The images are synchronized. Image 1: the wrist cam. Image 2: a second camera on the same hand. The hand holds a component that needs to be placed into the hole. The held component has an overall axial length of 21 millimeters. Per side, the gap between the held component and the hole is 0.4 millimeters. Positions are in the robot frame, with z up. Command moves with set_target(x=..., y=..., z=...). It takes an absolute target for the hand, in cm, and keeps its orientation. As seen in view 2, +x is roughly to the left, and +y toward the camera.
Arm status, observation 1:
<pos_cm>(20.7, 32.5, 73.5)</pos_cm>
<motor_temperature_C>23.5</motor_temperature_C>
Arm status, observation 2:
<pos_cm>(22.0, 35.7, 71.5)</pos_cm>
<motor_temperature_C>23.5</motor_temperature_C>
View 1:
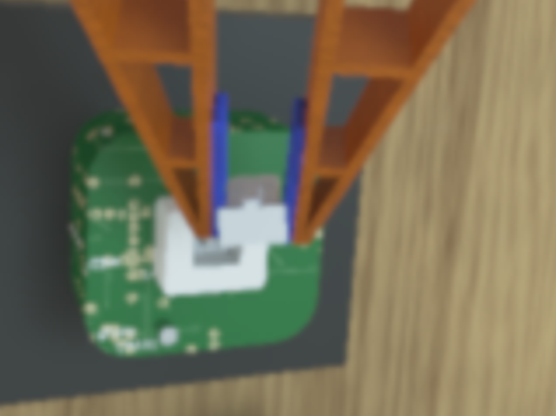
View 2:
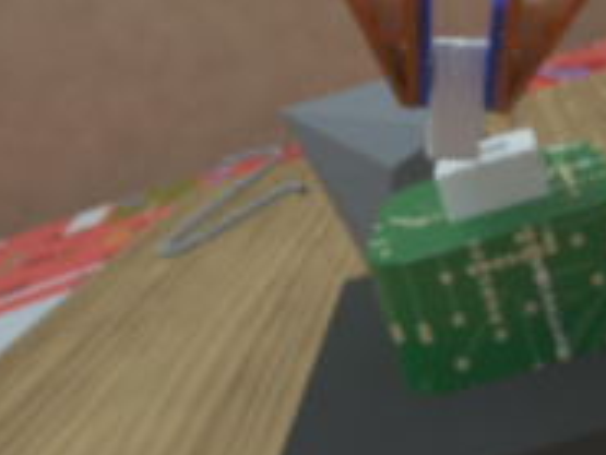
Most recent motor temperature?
23.5 C
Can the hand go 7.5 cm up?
set_target(x=22.0, y=35.7, z=79.0)
